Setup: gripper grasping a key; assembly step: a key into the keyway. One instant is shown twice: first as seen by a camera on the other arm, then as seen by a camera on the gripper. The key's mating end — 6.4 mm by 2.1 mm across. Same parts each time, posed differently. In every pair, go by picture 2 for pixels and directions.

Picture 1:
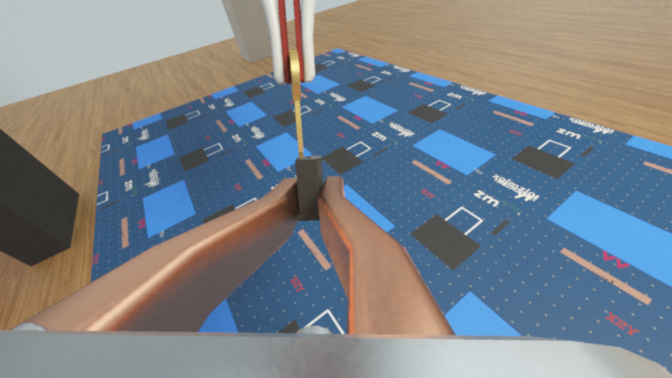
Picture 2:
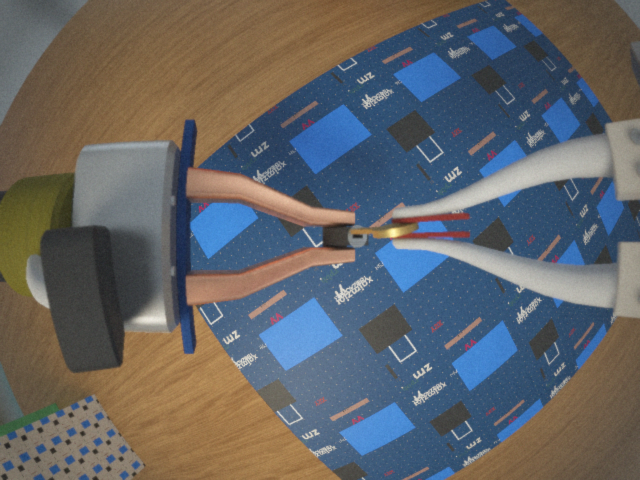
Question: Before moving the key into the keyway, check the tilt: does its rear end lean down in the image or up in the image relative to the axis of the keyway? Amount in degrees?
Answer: 0.1° down
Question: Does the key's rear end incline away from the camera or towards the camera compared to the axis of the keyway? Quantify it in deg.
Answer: 1.9° away
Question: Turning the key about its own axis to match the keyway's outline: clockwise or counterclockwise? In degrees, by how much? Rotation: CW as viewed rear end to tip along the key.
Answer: 14.8° clockwise
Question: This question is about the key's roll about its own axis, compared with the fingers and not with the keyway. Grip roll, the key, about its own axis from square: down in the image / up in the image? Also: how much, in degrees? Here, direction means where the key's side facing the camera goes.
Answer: 14.8° down
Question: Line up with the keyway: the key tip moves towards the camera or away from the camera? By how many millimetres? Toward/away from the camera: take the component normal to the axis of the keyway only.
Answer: 3 mm away
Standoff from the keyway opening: 0 mm

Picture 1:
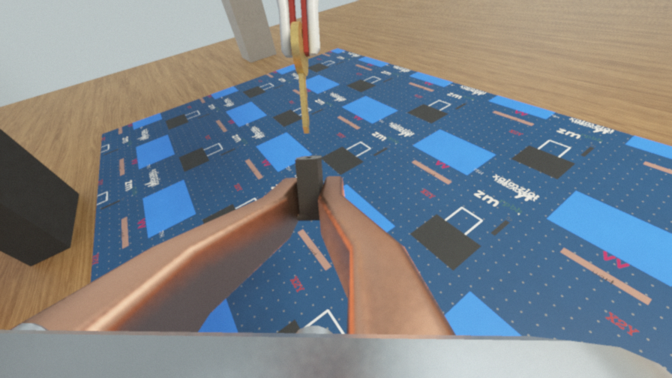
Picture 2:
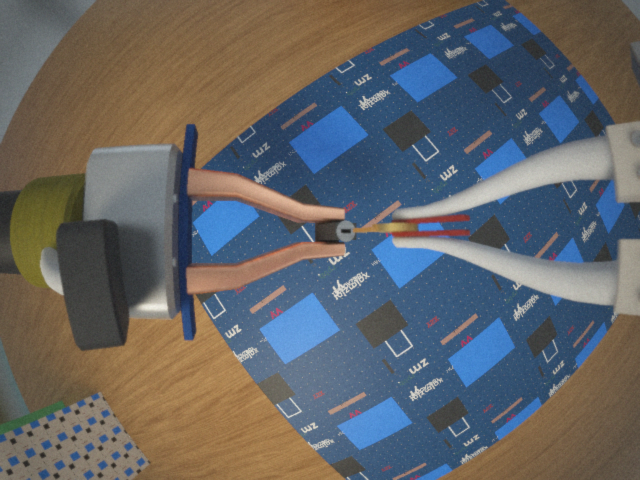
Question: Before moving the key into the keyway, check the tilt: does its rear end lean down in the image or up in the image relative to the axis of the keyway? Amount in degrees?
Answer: 0.0°
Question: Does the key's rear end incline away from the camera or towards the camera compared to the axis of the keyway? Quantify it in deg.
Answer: 0.0°
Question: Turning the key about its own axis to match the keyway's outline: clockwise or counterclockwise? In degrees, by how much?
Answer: 0.0°
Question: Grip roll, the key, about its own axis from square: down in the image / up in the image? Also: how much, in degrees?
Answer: 0.0°
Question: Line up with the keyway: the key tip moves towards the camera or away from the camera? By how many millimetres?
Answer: 0 mm
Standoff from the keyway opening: 11 mm

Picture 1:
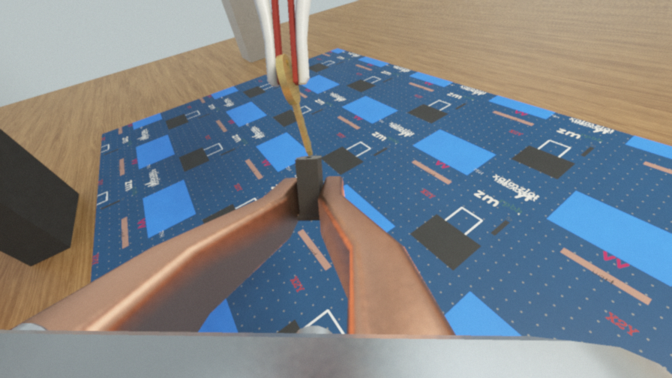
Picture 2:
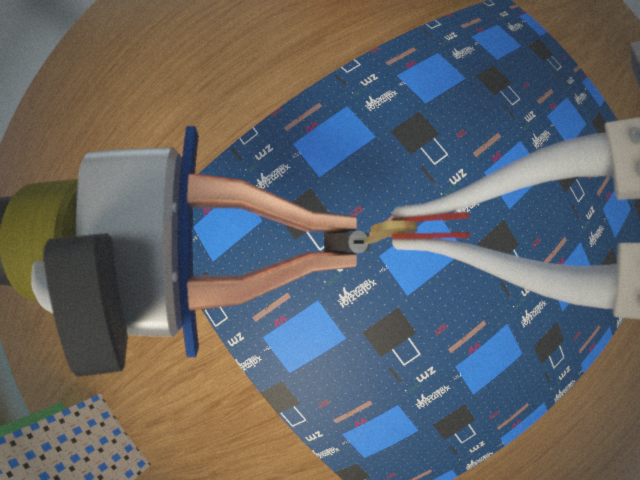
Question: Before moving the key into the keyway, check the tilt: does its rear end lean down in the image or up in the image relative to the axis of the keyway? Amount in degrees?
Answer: 9.1° up
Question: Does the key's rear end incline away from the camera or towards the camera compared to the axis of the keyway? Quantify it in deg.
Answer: 13.6° towards
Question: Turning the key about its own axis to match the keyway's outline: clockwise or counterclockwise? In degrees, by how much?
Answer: 0.6° counterclockwise
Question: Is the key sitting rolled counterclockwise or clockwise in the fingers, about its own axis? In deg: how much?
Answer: 0.5° counterclockwise
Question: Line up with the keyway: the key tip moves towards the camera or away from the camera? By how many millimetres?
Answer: 6 mm towards
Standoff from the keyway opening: 1 mm

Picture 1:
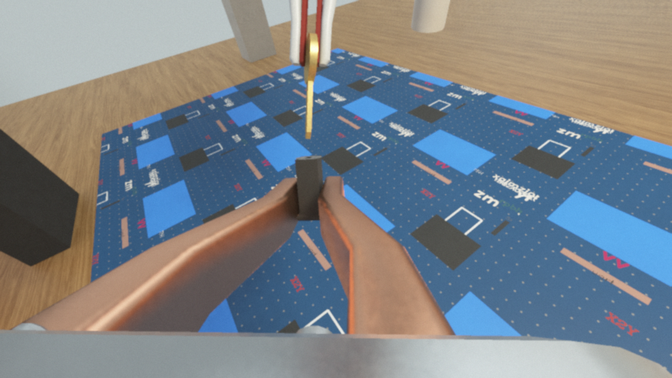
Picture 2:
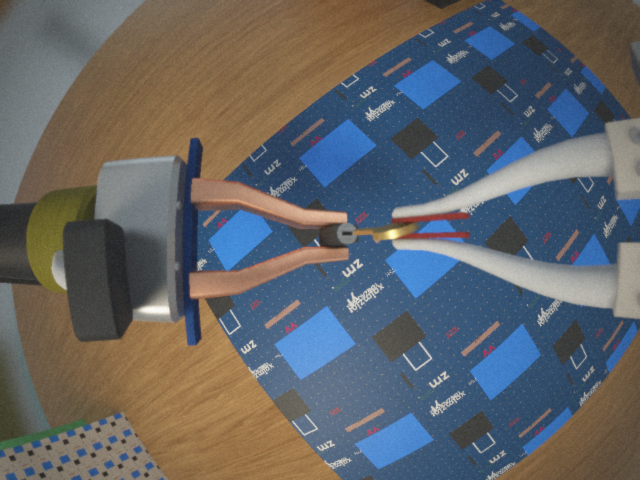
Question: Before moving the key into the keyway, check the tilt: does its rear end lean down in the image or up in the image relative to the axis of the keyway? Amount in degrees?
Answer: 6.9° down
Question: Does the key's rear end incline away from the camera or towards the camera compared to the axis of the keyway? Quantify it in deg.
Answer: 3.9° away
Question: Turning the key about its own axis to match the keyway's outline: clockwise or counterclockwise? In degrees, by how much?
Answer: 18.4° clockwise
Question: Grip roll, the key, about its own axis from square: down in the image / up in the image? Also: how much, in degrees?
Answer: 18.4° down
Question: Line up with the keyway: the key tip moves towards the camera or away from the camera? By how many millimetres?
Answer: 1 mm towards
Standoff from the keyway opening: 9 mm

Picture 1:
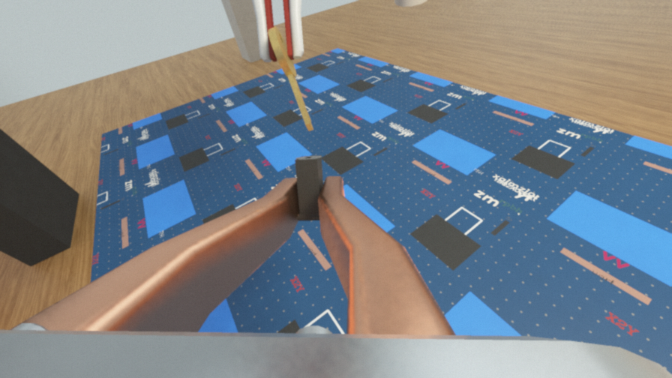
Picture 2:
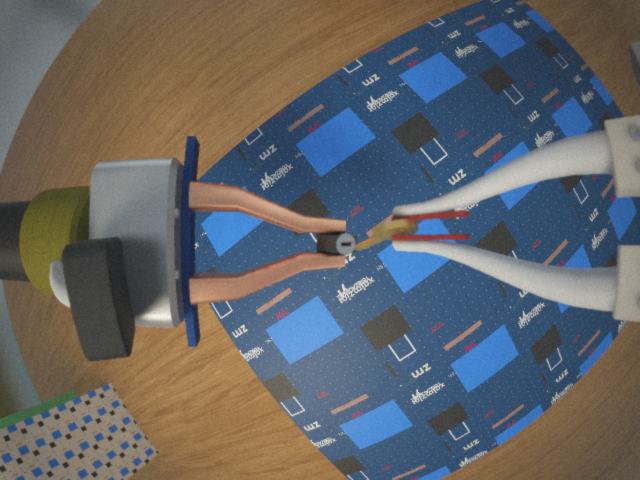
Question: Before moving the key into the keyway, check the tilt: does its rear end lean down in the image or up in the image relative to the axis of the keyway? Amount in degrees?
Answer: 16.7° up
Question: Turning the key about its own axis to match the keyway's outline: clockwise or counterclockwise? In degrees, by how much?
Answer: 0.0°
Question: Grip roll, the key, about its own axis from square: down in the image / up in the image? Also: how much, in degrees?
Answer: 0.2° up
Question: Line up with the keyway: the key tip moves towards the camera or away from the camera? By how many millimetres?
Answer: 2 mm towards
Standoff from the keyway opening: 12 mm
